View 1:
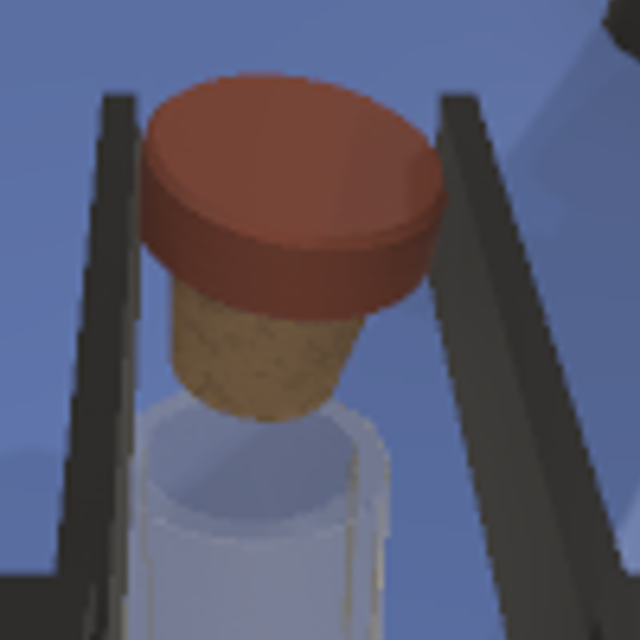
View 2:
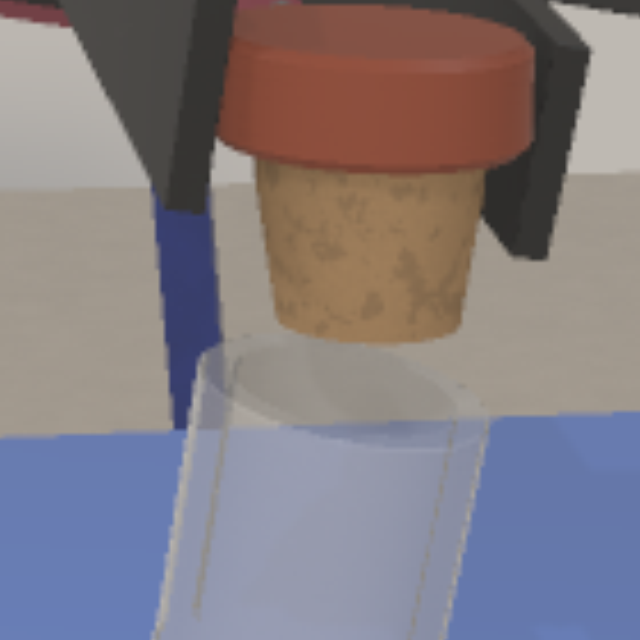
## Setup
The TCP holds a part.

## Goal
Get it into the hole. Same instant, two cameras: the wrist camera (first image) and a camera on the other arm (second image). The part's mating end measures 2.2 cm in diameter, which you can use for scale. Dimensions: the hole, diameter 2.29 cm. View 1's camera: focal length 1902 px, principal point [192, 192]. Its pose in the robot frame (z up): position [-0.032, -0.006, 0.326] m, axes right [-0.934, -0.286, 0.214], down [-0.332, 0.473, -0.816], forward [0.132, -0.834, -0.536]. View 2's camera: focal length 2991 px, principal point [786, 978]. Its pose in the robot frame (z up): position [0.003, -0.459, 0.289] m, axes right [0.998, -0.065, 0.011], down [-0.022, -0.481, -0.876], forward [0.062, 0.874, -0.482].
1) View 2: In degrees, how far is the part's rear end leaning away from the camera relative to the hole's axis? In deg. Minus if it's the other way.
3
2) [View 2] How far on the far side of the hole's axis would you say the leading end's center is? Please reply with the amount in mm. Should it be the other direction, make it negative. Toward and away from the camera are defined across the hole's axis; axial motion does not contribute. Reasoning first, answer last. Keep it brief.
View 2: leading end at [368, 319], hole at [346, 389]
View 1: leading end at [253, 365], hole at [250, 455]
Let g be the gap along the axis, d the offset away from view 2's camera, and s the offset to the right in view 2
s ≈ 0.9 mm
In view 2 it looks 7.1 mm out along the axis: 0.94 g + 0.34 d = 7.1
In view 1 it looks 9.5 mm out along the axis: 0.81 g - 0.57 d + 0.14 s = 9.5
Solving: g = 8.9 mm, d = -3.8 mm
Final answer: -3.8
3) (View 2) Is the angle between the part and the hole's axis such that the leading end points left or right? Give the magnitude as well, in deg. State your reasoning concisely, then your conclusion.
Leading end at [368, 319]
20 mm back along its center line: [370, 112]
If it were straight, that would be at [405, 120]
The difference has a component of 35.9 px left
At about 10.69 px/mm, that's 35.9 / 10.69 = 3.4 mm
Its rear end leans asin(3.4 / 20) = 10° that way, so its leading end points right
Final answer: Right, 10 degrees
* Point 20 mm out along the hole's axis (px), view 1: [253, 294]
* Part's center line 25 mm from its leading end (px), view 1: [294, 171]
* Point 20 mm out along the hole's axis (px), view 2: [382, 197]
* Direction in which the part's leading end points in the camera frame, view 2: [-0.07, 0.89, 0.45]
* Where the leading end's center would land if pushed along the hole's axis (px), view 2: [352, 404]
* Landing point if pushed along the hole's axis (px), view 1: [252, 434]
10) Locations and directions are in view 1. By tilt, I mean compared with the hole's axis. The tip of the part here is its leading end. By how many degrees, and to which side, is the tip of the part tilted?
9° to the left
